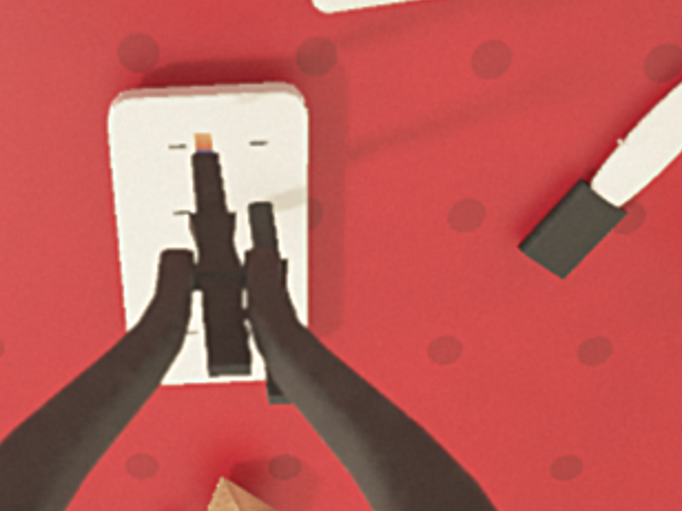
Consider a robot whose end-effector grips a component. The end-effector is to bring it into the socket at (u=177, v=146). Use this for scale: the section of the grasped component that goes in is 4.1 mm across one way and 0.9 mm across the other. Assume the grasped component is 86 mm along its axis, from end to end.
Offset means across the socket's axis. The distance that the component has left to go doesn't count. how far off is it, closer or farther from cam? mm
closer, 7.7 mm
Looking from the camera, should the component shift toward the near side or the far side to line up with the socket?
Far side
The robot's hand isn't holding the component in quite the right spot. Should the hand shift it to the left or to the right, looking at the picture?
It should shift it to the left.
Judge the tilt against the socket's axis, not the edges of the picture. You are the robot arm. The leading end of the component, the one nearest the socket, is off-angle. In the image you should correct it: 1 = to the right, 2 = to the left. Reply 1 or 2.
1
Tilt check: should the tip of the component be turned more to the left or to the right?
right
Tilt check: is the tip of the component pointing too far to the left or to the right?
left
